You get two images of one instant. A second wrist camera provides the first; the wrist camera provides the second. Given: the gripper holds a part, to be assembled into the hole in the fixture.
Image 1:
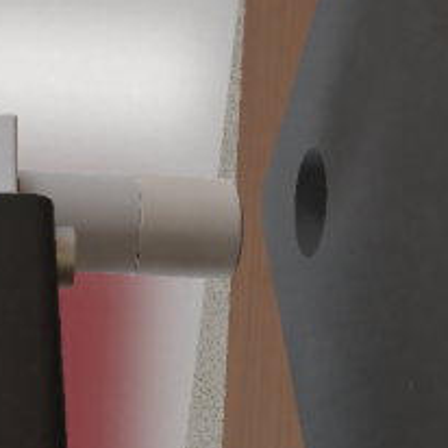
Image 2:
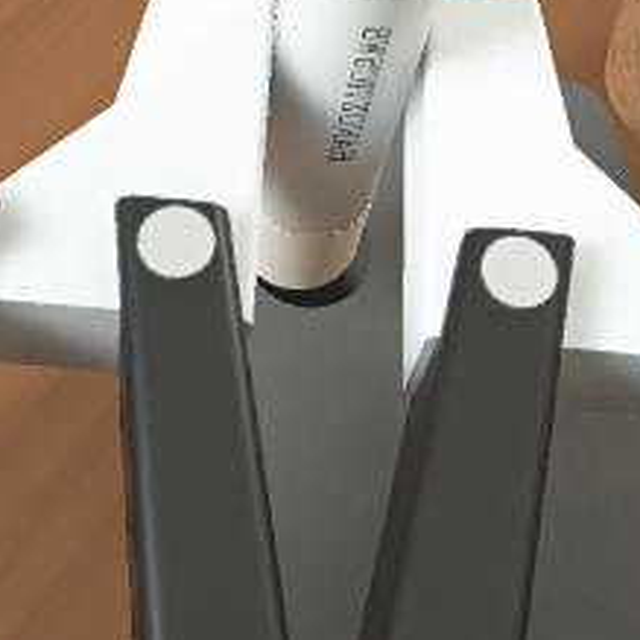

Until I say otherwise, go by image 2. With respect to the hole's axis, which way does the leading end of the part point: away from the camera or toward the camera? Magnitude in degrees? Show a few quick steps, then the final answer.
If it were straight, the part would be seen about 29° from end-on
It's seen about 27° from end-on
Its rear end leans 29 - 27 = 2° toward the camera, so its leading end points away from the camera
=> 2 deg away

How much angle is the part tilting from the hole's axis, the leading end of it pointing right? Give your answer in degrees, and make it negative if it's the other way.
-1

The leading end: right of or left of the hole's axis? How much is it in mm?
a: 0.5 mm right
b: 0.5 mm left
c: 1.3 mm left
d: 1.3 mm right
c

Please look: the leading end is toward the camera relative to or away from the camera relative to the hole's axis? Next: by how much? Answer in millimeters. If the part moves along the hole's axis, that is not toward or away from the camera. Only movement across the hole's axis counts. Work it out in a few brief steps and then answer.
Image 2: leading end at (295, 232), hole at (308, 248)
Image 1: leading end at (231, 229), hole at (309, 202)
Let g be the gap along the axis, d the offset away from image 2's camera, and s the offset to the right in image 2
s ≈ -1.3 mm
In image 2 it looks 1.0 mm out along the axis: 0.48 g + 0.88 d + 0.01 s = 1.0
In image 1 it looks 7.6 mm out along the axis: 0.96 g + 0.12 d - 0.25 s = 7.6
Solving: g = 8.0 mm, d = -3.2 mm
=> 3.2 mm toward
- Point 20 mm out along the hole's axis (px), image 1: (117, 187)
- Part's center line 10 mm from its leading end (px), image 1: (135, 224)
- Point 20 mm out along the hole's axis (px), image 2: (334, 129)
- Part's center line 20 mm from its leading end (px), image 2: (326, 114)
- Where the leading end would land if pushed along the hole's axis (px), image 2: (287, 276)
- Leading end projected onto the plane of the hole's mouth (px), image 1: (308, 235)

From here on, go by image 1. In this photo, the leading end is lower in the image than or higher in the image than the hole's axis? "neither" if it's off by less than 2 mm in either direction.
Lower

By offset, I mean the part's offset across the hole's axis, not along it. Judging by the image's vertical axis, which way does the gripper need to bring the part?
Up
